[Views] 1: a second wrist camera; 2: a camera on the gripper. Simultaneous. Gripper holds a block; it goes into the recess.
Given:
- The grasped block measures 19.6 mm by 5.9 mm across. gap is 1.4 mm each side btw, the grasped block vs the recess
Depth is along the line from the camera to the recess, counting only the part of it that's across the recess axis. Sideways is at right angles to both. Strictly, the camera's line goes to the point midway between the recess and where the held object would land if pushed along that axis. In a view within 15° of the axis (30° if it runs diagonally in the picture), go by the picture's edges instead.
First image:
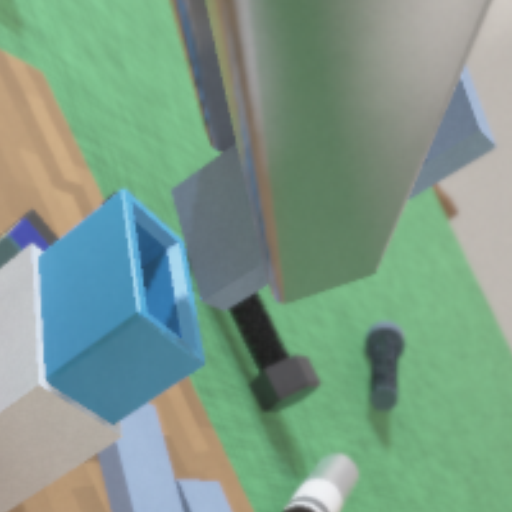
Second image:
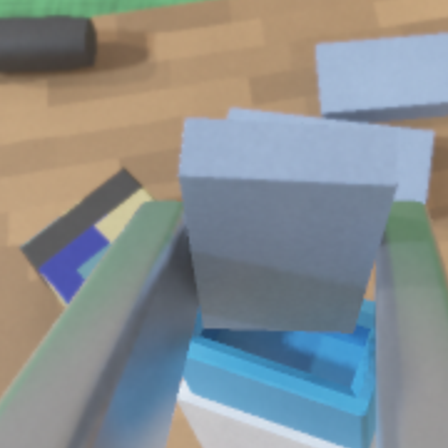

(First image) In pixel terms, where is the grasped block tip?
(197,250)
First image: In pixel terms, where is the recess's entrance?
(164,274)
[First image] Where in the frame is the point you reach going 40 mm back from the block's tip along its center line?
(423,102)
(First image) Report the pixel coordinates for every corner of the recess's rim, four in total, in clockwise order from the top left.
(139,212), (174,243), (190,339), (153,310)
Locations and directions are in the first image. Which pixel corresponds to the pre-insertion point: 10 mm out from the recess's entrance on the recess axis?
(213,239)
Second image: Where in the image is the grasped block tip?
(280,308)
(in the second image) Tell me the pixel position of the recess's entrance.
(284,328)
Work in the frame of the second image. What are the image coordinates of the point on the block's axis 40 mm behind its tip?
(288,180)
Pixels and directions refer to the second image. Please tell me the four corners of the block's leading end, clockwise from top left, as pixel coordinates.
(207,284), (353,290), (353,333), (203,328)
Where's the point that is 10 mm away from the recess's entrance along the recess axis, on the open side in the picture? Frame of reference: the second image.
(279,300)
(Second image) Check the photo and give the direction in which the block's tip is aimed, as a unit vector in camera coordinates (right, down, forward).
[-0.10, 0.52, 0.85]
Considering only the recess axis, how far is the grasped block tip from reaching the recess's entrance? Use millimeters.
6.7 mm
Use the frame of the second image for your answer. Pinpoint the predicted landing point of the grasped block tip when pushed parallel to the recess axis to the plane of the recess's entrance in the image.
(284,327)
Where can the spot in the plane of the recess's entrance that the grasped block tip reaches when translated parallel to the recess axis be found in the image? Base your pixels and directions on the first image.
(164,274)
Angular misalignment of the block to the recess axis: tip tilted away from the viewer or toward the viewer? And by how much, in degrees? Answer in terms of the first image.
away, 7 degrees
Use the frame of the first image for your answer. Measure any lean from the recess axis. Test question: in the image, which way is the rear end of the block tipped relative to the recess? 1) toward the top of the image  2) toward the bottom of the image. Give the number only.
2
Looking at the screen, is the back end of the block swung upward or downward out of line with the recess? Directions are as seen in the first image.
downward
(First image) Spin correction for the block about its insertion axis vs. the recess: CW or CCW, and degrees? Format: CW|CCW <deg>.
CW 19
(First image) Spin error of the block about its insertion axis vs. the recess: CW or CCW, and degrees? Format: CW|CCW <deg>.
CCW 19
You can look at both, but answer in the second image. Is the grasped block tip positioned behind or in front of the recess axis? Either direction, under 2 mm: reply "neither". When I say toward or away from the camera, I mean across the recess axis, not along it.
neither
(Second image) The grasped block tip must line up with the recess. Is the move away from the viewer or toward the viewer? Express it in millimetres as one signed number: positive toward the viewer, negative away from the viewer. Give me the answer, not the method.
0.2
